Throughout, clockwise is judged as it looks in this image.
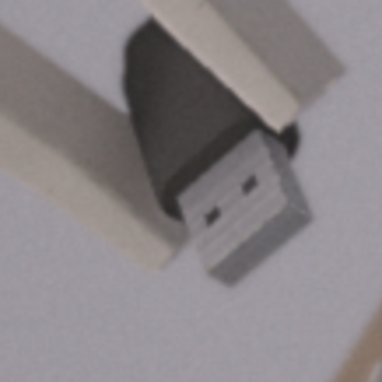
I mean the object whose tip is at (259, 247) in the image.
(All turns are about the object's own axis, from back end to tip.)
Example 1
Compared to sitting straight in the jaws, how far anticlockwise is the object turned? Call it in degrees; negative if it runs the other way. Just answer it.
-10
